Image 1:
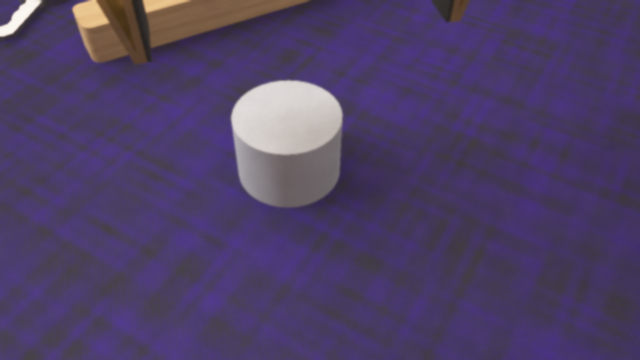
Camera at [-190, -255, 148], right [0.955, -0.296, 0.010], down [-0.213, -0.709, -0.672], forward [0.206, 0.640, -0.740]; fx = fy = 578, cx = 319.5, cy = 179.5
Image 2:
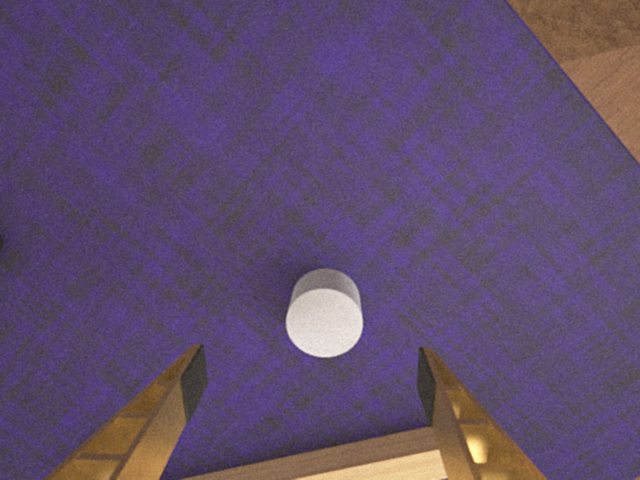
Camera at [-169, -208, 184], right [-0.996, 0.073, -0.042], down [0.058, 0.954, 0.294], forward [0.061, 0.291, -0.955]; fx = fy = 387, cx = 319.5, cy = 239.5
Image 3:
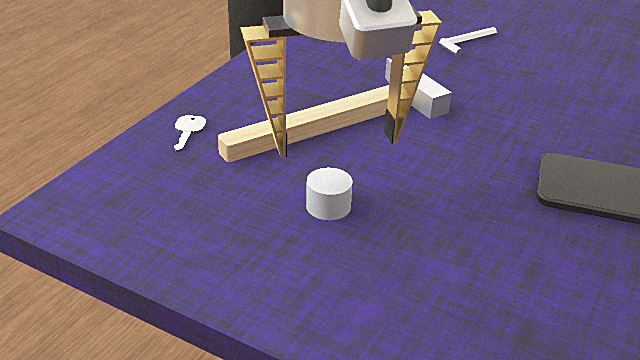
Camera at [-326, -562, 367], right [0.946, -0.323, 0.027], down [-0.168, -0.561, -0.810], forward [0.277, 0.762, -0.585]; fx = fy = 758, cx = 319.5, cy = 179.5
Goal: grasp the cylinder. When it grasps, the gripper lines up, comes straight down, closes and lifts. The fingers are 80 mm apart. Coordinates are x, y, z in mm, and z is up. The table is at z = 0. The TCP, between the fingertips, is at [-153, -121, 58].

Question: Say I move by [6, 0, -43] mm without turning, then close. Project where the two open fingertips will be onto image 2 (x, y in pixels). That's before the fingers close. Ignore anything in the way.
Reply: [223, 312] and [386, 313]

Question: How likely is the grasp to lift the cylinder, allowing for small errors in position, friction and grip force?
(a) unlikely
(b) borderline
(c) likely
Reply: c
